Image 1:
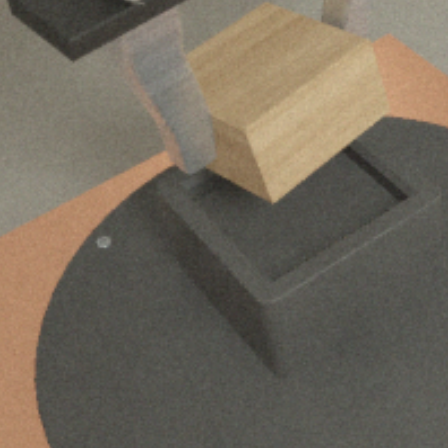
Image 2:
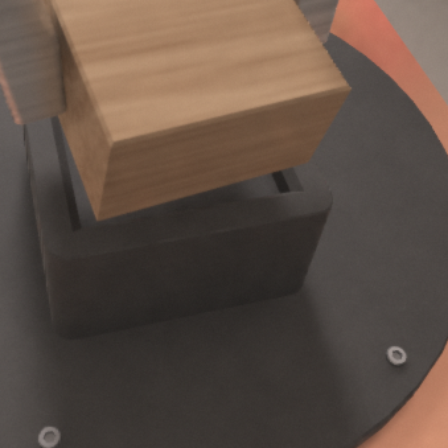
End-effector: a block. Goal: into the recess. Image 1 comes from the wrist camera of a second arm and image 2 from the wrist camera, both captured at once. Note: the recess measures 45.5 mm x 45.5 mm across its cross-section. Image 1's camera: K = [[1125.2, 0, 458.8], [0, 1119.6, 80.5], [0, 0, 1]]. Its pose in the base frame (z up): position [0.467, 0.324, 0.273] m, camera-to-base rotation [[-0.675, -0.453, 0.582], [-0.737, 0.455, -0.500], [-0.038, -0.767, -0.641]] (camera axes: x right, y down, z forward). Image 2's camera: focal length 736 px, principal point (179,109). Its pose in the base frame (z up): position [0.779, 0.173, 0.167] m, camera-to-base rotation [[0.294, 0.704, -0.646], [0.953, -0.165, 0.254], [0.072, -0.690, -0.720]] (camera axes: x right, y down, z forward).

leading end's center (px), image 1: (282,132)
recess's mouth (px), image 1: (296,188)
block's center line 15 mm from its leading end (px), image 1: (267,90)
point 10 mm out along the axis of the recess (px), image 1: (292,163)
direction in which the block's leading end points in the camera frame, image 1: [0.19, 0.80, 0.57]
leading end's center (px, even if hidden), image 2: (165,101)
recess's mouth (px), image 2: (163,124)
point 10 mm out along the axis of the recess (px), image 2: (166,93)
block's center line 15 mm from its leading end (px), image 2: (177,53)
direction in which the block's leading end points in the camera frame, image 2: [-0.17, 0.58, 0.79]
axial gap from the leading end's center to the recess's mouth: 15.4 mm
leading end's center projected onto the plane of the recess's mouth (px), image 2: (161,150)
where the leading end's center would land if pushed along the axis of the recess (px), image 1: (289,170)

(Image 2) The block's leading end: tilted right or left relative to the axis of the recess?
left

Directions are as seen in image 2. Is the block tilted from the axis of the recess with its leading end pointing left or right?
left

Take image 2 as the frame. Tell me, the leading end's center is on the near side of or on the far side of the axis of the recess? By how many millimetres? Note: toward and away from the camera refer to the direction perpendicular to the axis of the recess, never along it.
7.8 mm to the near side

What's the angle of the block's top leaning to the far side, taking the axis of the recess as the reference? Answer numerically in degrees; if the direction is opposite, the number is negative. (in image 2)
-7

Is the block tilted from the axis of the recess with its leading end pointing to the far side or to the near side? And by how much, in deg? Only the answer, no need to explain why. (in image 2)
7 degrees to the far side

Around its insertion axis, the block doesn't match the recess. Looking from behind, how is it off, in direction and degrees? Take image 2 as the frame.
Counter-clockwise by 9°

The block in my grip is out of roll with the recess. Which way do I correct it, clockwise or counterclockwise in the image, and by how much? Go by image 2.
Clockwise, by 9°.
